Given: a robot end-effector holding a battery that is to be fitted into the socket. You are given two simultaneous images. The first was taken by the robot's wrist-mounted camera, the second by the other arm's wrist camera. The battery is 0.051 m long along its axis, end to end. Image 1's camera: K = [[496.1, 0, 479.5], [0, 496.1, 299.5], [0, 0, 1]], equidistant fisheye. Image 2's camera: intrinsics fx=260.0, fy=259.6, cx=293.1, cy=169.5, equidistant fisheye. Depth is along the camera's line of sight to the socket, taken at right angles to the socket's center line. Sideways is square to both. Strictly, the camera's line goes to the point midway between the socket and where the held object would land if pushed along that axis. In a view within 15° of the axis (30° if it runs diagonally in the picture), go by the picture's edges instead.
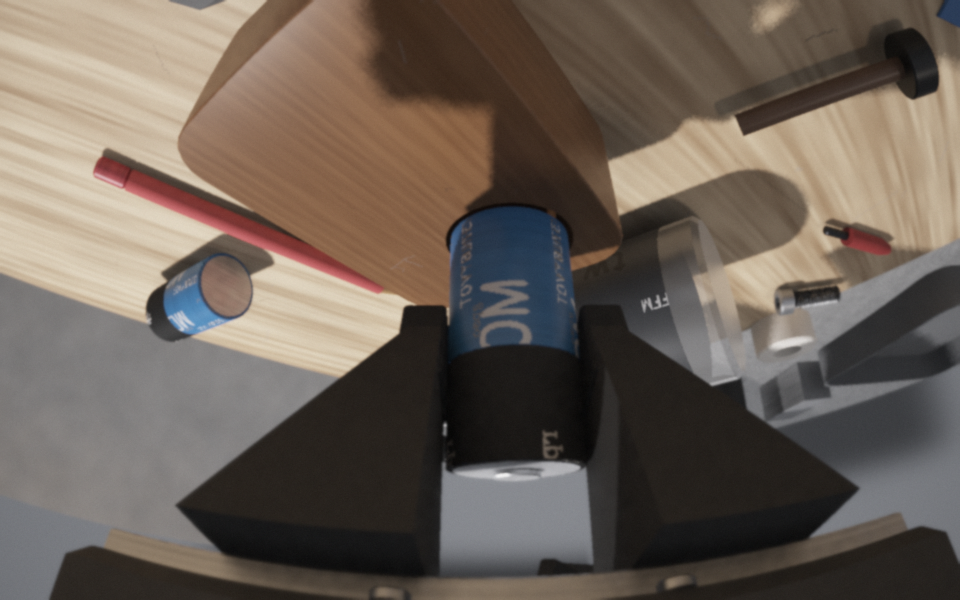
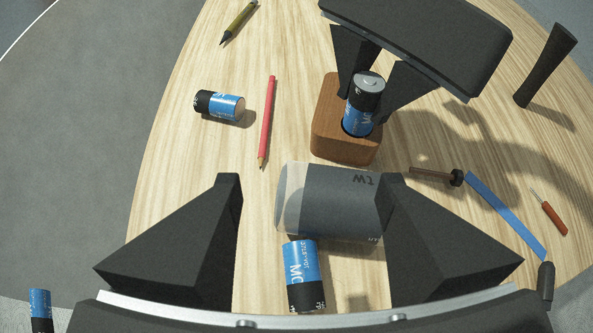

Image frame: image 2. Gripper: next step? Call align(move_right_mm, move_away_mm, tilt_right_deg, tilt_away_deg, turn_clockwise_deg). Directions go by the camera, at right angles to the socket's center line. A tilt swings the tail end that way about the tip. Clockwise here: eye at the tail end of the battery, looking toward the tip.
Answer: align(-0.3, -0.8, 0, 0, 0)
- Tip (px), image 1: (509, 241)
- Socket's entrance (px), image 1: (509, 242)
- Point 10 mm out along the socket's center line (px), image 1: (511, 281)
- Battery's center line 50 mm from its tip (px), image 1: (516, 471)
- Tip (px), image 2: (357, 124)
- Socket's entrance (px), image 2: (357, 125)
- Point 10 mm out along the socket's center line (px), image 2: (359, 117)
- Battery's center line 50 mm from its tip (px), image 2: (369, 81)
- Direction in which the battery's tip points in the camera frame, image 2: [0.02, 0.49, 0.87]
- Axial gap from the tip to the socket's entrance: 0 mm
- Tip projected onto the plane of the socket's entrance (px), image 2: (357, 124)
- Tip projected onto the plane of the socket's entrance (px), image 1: (509, 240)
